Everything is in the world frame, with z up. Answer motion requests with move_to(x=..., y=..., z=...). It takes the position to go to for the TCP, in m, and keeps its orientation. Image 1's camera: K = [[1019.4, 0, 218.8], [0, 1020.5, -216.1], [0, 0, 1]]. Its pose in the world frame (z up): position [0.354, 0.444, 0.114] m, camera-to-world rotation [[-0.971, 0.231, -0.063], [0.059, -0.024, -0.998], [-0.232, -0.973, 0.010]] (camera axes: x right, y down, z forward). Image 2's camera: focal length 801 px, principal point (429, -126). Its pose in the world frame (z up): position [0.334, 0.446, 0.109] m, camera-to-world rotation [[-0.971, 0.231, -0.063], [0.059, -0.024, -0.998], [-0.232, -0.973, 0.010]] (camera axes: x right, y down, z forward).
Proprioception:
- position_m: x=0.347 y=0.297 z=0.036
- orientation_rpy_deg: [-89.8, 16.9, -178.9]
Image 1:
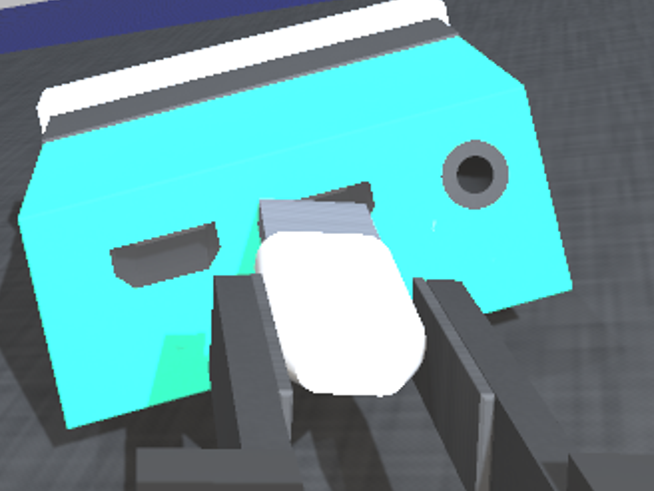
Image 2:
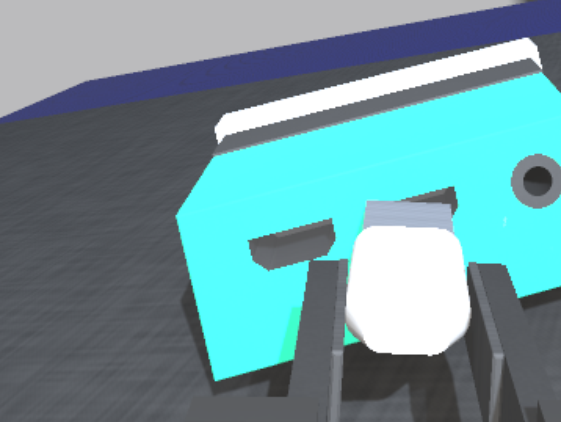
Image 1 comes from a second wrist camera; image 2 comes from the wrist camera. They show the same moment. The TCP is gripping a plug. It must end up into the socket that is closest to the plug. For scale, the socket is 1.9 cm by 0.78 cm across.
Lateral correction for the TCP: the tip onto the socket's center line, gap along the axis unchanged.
move_to(x=0.345, y=0.297, z=0.036)
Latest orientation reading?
[-89.8, 16.9, -178.9]
